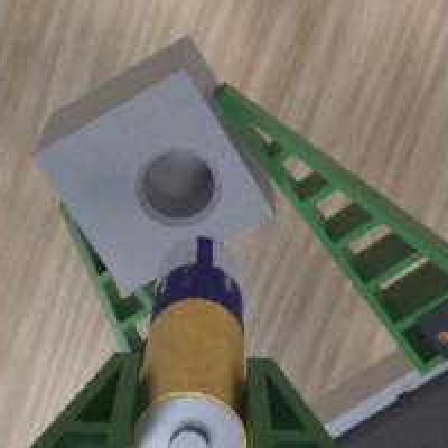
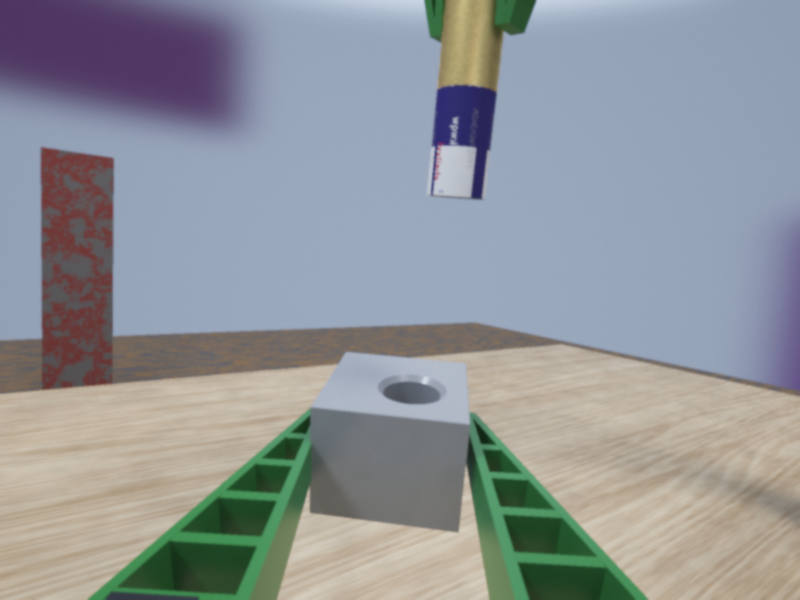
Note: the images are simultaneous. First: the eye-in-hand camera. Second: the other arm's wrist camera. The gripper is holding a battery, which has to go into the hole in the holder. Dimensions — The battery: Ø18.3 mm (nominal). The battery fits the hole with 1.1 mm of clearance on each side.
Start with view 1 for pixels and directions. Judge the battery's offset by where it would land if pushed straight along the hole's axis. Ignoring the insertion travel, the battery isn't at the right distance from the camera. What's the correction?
Move it farther from the camera.
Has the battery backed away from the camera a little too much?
No
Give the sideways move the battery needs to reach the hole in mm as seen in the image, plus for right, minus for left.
-7 mm
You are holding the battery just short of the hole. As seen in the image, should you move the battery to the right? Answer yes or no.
No
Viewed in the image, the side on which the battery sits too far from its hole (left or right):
Right
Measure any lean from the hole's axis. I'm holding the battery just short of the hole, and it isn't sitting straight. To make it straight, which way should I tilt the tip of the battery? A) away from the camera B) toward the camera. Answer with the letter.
B
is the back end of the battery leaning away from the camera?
no
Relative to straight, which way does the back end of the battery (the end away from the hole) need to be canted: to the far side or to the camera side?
Far side
